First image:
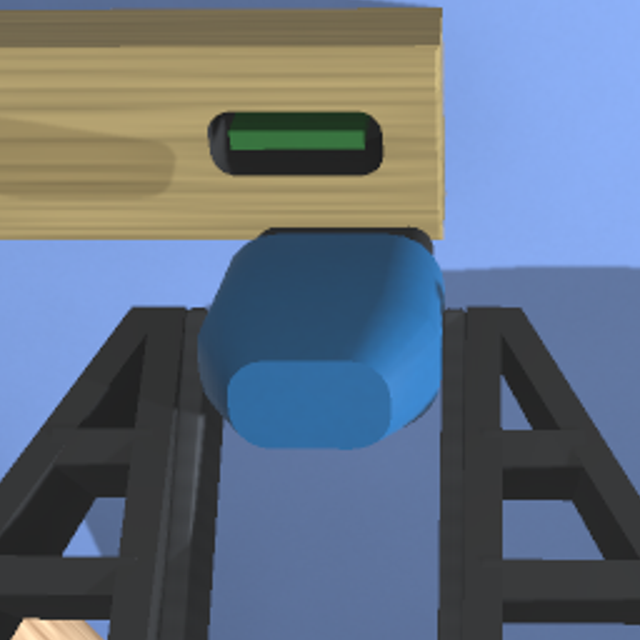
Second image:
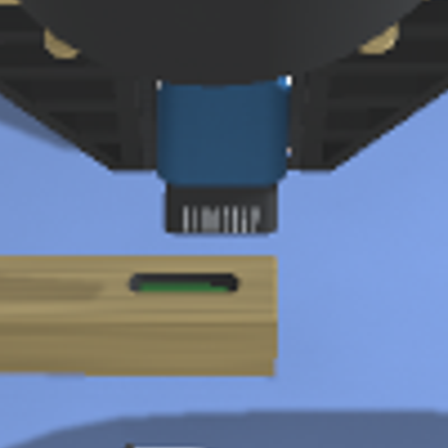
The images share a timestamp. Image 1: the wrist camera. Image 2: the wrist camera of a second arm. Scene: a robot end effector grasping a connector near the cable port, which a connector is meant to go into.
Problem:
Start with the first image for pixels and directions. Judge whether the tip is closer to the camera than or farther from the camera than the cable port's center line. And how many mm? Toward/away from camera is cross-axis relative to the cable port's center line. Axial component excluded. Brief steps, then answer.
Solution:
The first image: tip at x=344, y=258, cable port at x=295, y=144
The second image: tip at x=220, y=228, cable port at x=183, y=283
Let g be the gap along the axis, d the offset away from the first image's camera, and s the offset to the right in the first image
s ≈ 6.3 mm
In the first image it looks 8.1 mm out along the axis: 0.46 g + 0.89 d - 0.05 s = 8.1
In the second image it looks 7.5 mm out along the axis: 0.89 g - 0.44 d - 0.14 s = 7.5
Solving: g = 11.2 mm, d = 3.7 mm
Final answer: 3.7 mm farther

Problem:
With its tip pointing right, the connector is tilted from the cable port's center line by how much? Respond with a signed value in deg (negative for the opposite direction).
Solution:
2

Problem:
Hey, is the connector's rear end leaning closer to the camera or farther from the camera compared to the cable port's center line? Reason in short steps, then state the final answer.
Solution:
Tip at x=344, y=258
20 mm back along its center line: x=319, y=366
If it were straight, that would be at x=320, y=400
The difference has a component of 31.5 px closer to the camera
At about 10.82 px/mm, that's 31.5 / 10.82 = 2.9 mm
Its rear end leans asin(2.9 / 20) = 8° that way, so its tip points farther from the camera
Final answer: closer

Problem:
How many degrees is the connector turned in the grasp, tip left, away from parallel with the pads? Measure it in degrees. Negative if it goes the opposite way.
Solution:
0

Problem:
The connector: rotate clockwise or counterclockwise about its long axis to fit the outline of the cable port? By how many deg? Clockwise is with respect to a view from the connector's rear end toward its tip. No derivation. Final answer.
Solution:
0°

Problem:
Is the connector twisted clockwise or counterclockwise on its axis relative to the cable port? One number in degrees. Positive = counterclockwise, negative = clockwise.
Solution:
0

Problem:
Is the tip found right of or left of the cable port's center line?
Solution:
right

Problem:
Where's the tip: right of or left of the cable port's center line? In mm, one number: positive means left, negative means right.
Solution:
-6.3

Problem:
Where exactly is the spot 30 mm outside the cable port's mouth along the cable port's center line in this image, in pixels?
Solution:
x=245, y=332

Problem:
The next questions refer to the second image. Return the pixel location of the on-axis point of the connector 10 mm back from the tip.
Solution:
x=222, y=158

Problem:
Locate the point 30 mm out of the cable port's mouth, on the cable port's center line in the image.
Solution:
x=184, y=88

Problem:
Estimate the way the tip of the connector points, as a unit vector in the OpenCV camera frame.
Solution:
[0.05, 0.91, 0.42]

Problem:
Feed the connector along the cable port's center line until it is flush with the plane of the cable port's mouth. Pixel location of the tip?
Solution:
x=219, y=300

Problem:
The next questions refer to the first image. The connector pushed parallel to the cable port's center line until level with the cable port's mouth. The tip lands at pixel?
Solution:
x=355, y=195

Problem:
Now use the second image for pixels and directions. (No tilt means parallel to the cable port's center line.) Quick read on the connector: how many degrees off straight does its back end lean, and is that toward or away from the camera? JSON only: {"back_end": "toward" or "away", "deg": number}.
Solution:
{"back_end": "away", "deg": 9}

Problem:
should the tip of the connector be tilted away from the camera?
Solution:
yes
